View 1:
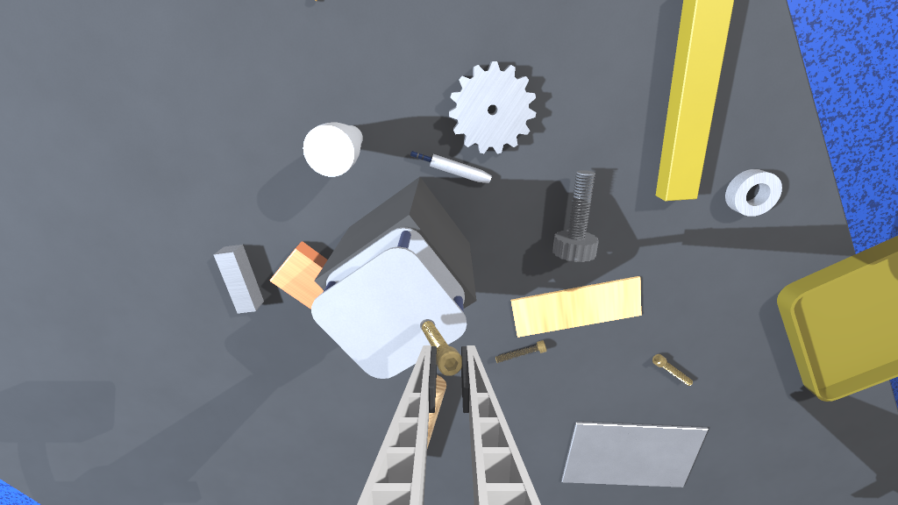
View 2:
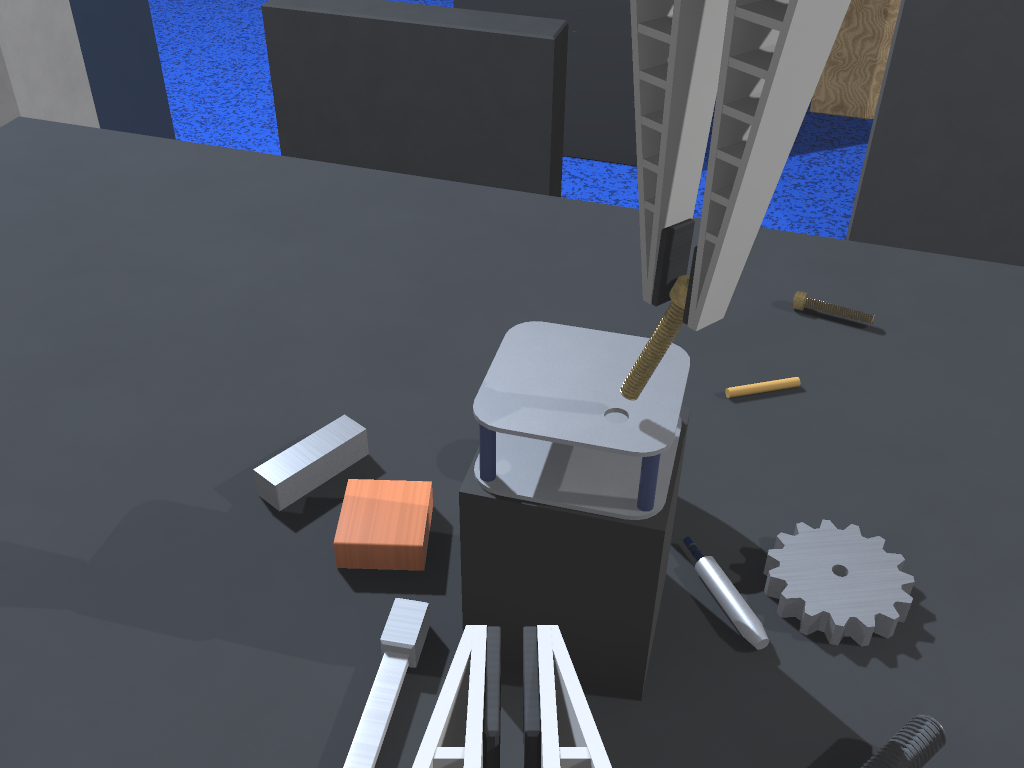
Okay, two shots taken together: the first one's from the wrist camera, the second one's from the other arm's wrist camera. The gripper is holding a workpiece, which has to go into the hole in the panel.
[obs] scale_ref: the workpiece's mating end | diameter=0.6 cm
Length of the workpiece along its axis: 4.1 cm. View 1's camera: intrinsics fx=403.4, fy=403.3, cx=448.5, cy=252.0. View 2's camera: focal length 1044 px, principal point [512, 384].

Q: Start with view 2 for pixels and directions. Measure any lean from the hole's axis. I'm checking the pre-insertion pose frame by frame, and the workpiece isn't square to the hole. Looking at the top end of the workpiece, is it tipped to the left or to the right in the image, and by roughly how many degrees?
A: To the right, about 21°

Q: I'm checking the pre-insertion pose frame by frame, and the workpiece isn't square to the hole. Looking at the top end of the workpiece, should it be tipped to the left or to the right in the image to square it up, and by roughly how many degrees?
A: To the left, about 21°

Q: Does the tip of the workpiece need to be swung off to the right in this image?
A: Yes.

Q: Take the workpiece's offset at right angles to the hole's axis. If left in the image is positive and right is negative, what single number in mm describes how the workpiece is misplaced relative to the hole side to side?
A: -2.8 mm

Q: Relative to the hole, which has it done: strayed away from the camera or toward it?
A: away
